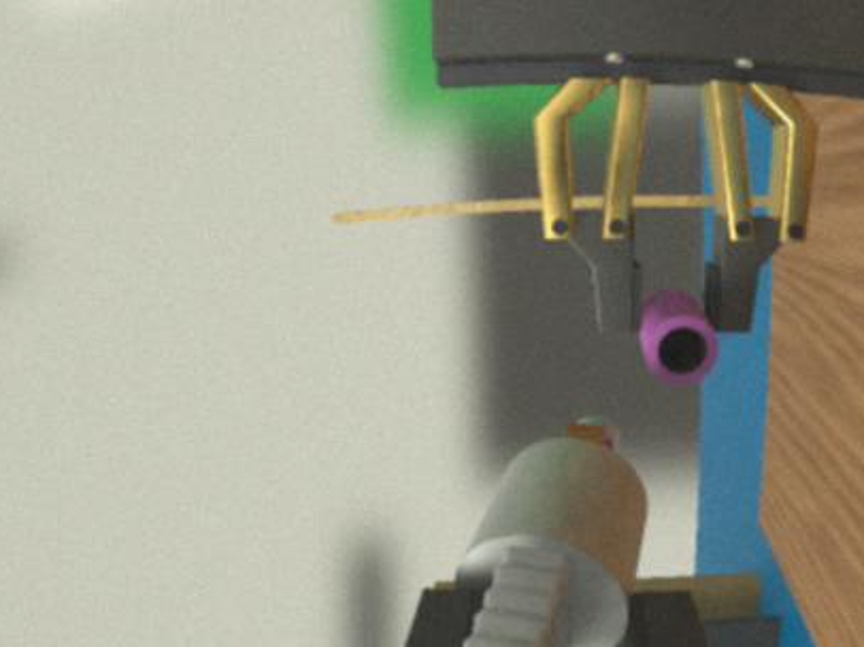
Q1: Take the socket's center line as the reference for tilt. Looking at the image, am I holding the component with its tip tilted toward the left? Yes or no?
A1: No

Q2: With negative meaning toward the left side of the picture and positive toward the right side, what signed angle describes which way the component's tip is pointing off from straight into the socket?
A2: +11°

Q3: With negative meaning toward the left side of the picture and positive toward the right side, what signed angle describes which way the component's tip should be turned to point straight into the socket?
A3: -11°

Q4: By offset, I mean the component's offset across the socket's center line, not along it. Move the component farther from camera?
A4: No

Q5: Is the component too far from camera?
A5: Yes

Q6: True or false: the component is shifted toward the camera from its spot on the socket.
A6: False

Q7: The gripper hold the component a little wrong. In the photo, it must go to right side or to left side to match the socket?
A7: Right side

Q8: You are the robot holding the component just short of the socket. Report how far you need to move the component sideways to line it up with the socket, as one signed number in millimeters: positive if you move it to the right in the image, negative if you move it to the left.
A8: +26.3 mm

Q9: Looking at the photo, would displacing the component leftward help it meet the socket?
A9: No
